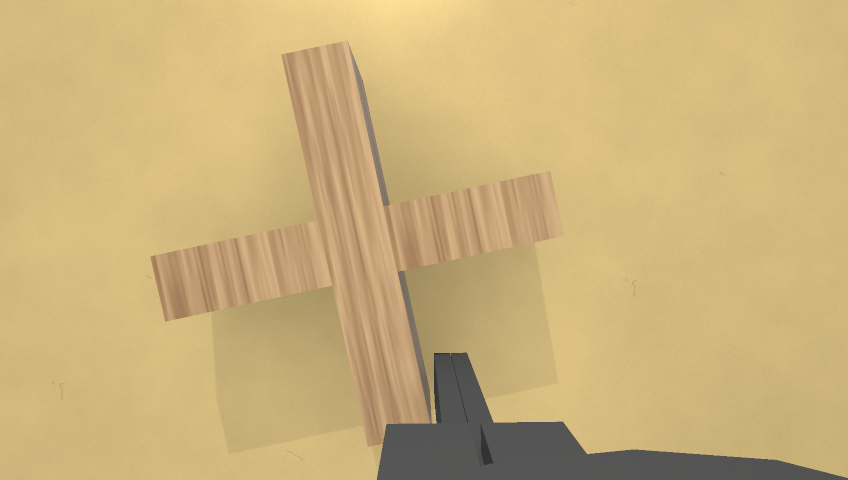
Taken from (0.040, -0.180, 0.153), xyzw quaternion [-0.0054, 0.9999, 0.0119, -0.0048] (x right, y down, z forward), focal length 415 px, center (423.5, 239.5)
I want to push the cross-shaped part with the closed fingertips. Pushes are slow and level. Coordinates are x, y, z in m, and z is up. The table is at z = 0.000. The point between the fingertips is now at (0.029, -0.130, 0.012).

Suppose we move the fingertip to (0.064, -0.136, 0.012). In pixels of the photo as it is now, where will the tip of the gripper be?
(348, 356)

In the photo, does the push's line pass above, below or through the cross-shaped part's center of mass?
Below it

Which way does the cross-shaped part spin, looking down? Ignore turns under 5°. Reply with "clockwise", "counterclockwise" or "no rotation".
clockwise
